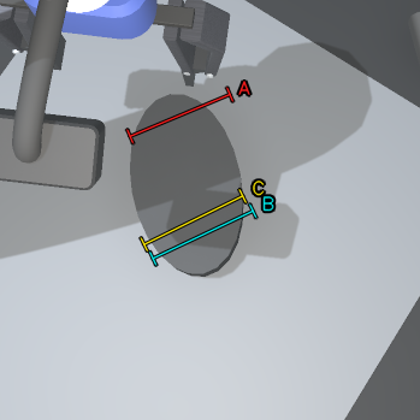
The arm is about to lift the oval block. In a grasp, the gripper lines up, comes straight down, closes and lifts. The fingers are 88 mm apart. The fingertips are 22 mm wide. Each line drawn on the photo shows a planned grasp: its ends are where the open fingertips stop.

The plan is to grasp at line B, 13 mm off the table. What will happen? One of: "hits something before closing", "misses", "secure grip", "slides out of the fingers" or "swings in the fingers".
secure grip
